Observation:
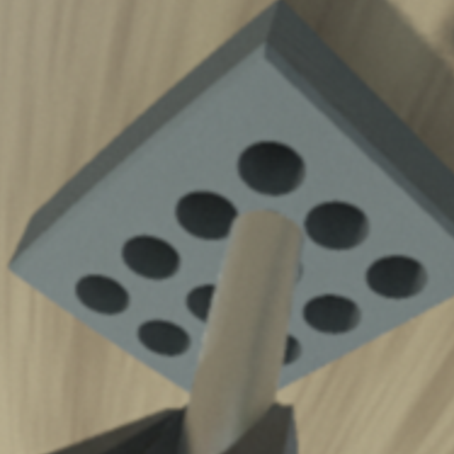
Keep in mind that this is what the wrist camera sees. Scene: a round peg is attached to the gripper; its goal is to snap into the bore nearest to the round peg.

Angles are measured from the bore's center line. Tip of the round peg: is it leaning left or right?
Right.

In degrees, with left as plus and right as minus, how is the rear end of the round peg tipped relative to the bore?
+2°

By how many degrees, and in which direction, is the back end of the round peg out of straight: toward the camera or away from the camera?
8°, away from the camera

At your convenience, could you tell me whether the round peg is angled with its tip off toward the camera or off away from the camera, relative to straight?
Toward

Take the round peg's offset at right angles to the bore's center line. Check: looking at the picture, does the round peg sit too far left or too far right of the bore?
Too far right

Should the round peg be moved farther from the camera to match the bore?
Yes

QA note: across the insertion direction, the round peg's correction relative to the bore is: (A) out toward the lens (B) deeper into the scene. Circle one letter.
B

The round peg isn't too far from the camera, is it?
No, it isn't.
